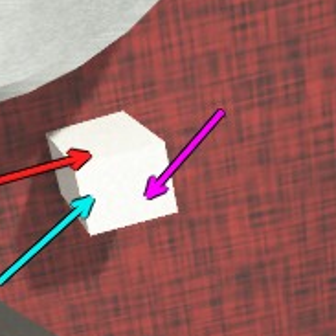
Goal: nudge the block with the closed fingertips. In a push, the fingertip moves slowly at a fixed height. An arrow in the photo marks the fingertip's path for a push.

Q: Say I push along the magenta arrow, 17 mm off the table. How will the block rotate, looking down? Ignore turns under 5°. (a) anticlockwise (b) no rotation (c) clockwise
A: c
